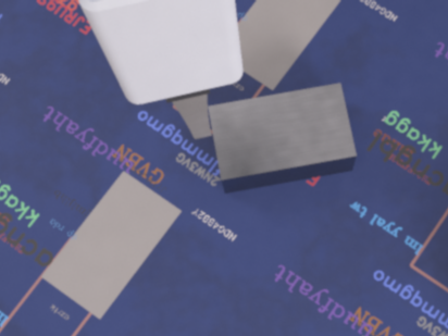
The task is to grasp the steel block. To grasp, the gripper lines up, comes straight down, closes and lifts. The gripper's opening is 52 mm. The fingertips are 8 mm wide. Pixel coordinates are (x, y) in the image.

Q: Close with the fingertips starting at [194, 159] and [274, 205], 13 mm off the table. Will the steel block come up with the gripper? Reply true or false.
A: false
